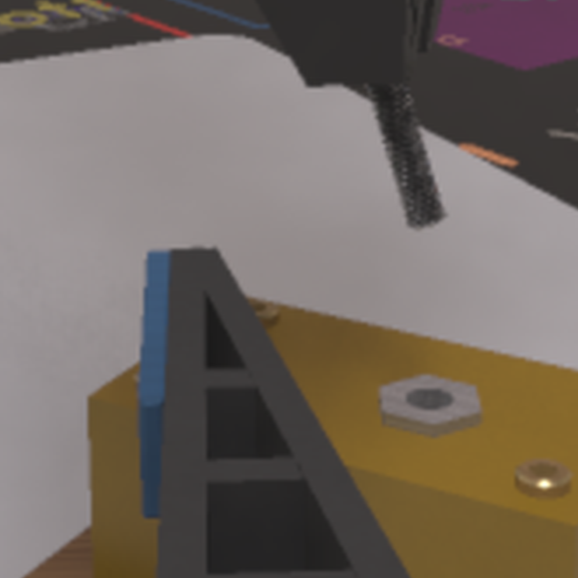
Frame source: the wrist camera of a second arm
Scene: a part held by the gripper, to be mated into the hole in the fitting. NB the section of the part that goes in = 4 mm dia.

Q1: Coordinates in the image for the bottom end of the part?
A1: (427, 222)
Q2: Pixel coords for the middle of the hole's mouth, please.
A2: (429, 398)
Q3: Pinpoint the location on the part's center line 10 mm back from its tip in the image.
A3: (398, 126)
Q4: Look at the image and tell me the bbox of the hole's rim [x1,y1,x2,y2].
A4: [405, 388, 454, 409]
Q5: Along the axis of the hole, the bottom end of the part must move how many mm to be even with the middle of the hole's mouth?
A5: 19.6 mm
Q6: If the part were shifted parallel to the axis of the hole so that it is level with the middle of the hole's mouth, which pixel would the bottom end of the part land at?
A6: (424, 404)
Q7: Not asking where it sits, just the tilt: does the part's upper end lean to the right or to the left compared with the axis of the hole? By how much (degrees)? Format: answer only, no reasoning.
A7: 17 degrees left
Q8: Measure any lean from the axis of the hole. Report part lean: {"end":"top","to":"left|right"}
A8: {"end":"top","to":"left"}
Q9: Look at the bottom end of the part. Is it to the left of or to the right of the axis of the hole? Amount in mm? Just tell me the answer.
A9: 0.6 mm left
